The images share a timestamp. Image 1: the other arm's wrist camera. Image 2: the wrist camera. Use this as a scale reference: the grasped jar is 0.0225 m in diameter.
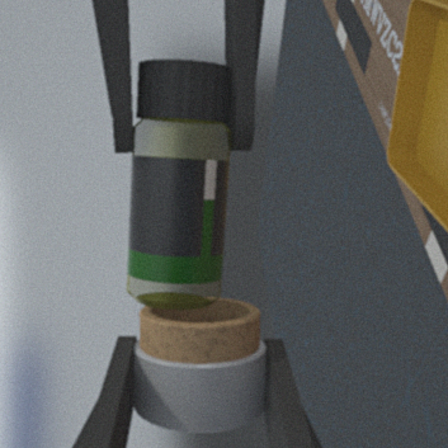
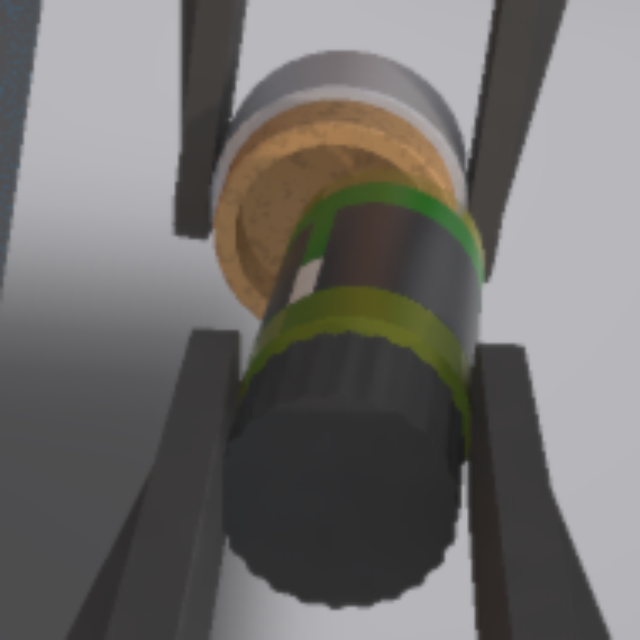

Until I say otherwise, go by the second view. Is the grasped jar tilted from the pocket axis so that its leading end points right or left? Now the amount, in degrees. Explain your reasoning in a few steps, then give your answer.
Leading end at [387, 252]
50 mm back along its center line: [341, 480]
If it were straight, that would be at [371, 483]
The difference has a component of 30.8 px left
At about 11.32 px/mm, that's 30.8 / 11.32 = 2.7 mm
Its rear end leans asin(2.7 / 50) = 3° that way, so its leading end points right
Answer: Right, 3°
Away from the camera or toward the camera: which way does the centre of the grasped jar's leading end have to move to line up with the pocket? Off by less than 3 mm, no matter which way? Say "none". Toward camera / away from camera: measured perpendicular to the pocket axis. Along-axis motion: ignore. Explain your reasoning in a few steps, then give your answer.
The second view: leading end at [387, 252], pocket at [334, 238]
The first view: leading end at [173, 300], pocket at [199, 310]
Let g be the gap along the axis, d the offset away from the second view's camera, and s the offset to the right in the second view
s ≈ 6.3 mm
In the second view it looks 0.8 mm out along the axis: 0.4 g + 0.91 d - 0.04 s = 0.8
In the first view it looks 2.3 mm out along the axis: 0.97 g + 0.24 d - 0.01 s = 2.3
Solving: g = 2.4 mm, d = 0.1 mm
Answer: none
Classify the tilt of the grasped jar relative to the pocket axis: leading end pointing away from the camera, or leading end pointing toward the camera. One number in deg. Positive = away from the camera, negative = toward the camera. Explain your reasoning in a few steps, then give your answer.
Leading end at [387, 252]
50 mm back along its center line: [341, 480]
If it were straight, that would be at [371, 483]
The difference has a component of 0.2 px away from the camera
At about 9.83 px/mm, that's 0.2 / 9.83 = 0.0 mm
Its rear end leans asin(0.0 / 50) = 0° that way
Answer: 0
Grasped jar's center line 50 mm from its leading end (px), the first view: [184, 84]
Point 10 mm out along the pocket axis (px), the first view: [200, 268]
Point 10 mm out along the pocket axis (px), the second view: [329, 273]
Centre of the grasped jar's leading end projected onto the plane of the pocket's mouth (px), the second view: [387, 244]
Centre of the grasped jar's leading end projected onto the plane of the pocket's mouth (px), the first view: [173, 310]
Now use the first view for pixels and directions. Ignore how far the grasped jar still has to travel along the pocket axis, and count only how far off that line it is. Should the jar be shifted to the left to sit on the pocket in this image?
No
